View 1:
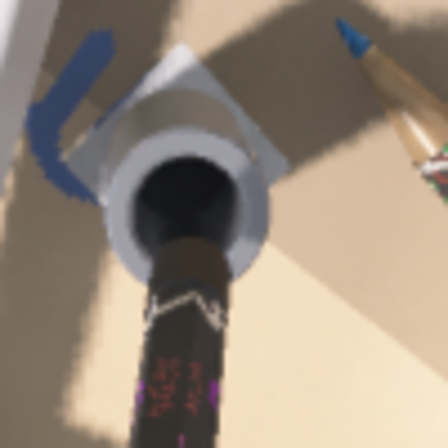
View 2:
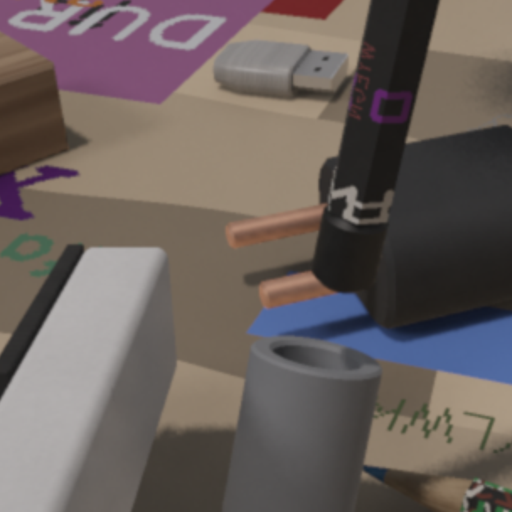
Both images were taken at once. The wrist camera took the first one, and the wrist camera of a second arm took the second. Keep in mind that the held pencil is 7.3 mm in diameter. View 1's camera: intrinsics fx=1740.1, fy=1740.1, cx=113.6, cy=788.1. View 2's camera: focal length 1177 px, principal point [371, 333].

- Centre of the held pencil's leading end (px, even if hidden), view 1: [191, 269]
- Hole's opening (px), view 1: [188, 214]
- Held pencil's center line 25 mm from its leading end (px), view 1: [174, 426]
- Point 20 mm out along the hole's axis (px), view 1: [197, 258]
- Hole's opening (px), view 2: [317, 354]
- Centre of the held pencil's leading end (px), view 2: [341, 281]
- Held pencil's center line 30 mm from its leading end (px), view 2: [399, 22]
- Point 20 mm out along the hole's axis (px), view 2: [349, 185]
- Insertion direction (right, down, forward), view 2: [-0.19, 0.96, 0.23]
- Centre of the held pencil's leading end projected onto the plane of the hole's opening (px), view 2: [326, 362]
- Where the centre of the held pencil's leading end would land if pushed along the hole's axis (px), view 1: [187, 248]

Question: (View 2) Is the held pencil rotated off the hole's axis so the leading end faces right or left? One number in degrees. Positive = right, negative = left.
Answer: -2

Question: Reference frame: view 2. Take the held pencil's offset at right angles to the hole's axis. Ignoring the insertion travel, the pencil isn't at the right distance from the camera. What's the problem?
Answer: It's too close to the camera.

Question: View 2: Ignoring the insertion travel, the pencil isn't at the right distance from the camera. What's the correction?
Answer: Move it farther from the camera.

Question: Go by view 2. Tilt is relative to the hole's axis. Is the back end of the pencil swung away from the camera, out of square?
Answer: No
